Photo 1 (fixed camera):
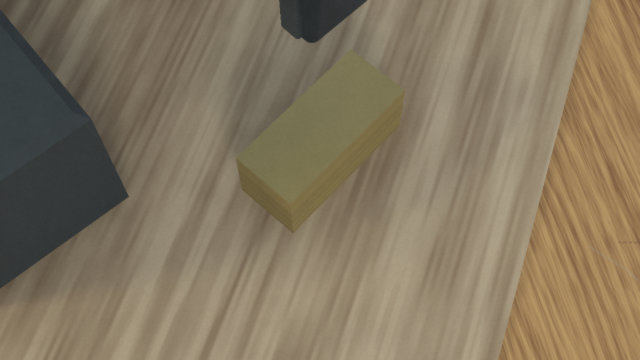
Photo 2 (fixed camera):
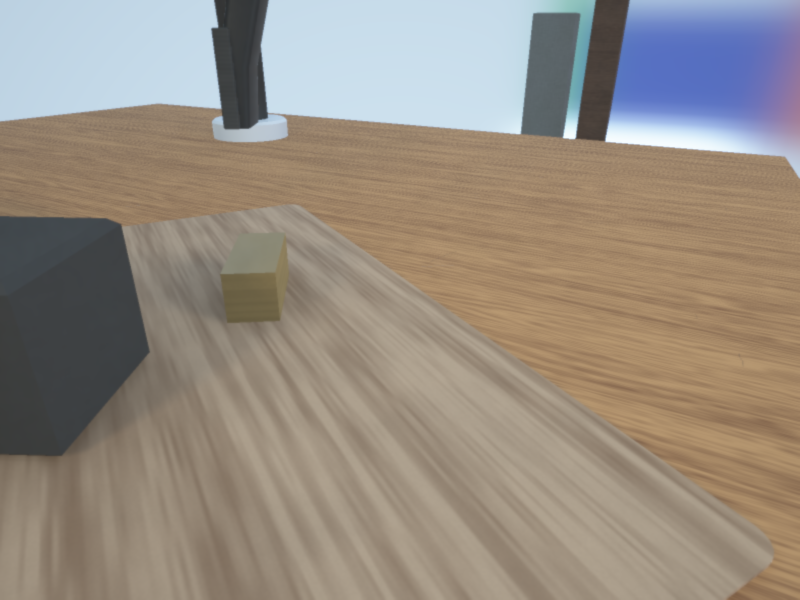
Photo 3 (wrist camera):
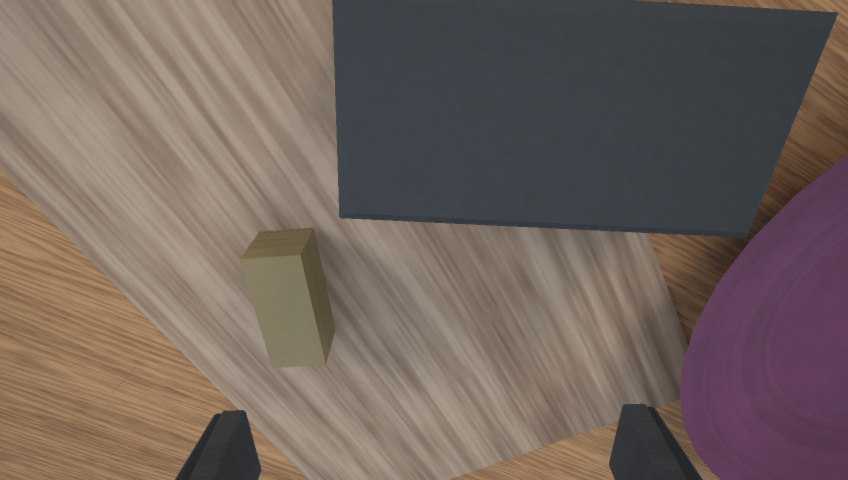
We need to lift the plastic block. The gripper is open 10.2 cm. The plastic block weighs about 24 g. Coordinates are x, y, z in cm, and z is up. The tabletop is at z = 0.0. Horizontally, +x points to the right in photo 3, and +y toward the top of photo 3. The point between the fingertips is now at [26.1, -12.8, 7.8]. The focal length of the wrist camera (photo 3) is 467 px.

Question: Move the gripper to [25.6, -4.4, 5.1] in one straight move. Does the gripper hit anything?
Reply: Yes

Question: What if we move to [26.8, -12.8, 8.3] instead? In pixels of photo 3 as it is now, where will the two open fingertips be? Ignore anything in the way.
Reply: [273, 455] and [646, 450]
